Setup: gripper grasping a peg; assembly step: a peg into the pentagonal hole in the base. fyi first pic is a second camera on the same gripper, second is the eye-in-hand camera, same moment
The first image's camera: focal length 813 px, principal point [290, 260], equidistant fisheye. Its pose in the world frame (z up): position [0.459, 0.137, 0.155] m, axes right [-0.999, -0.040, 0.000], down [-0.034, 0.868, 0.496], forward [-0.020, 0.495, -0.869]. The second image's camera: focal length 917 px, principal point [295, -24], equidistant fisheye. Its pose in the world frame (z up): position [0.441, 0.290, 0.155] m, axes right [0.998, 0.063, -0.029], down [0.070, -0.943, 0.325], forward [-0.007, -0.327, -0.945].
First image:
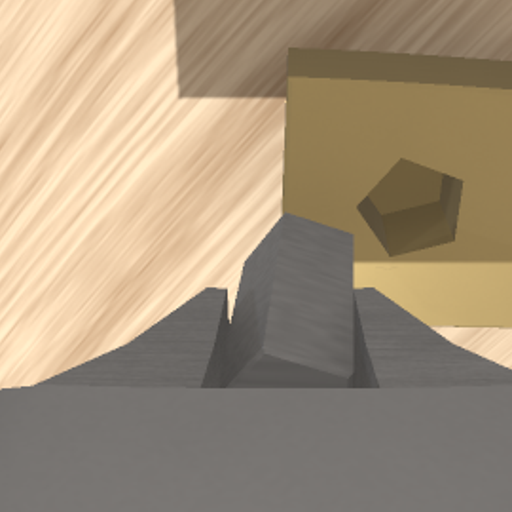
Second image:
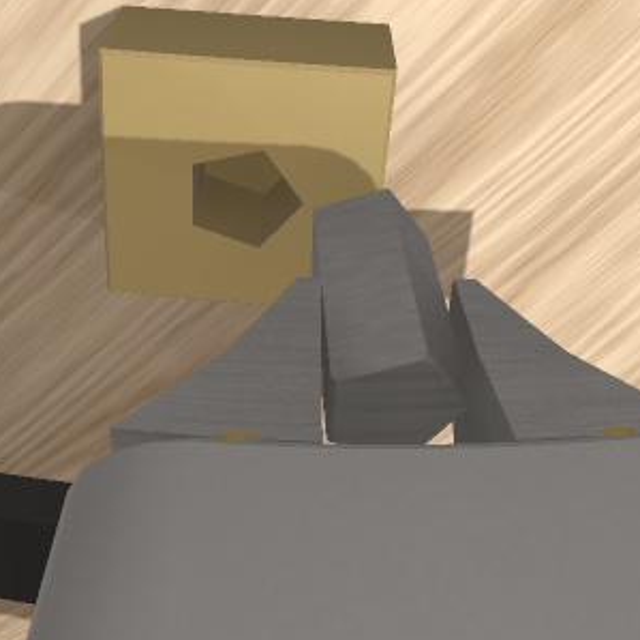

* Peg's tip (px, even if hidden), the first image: [304, 262]
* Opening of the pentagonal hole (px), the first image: [413, 209]
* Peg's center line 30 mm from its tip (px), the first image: [292, 369]
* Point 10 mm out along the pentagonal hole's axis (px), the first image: [421, 235]
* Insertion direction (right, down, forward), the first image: [0.00, -0.50, 0.87]
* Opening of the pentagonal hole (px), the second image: [242, 199]
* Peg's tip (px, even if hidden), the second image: [363, 237]
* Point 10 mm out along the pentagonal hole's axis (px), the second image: [237, 232]
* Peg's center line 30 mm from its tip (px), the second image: [386, 365]
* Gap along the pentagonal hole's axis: 14.3 mm
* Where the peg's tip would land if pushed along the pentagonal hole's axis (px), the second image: [360, 189]
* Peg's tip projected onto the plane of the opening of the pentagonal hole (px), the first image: [302, 223]
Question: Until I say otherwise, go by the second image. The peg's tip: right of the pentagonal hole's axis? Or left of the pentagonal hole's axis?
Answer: Right
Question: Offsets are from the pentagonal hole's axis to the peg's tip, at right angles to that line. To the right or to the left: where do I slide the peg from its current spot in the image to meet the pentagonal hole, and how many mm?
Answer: To the left, 20.4 mm
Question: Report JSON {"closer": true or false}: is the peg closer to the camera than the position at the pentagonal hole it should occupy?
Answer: {"closer": true}
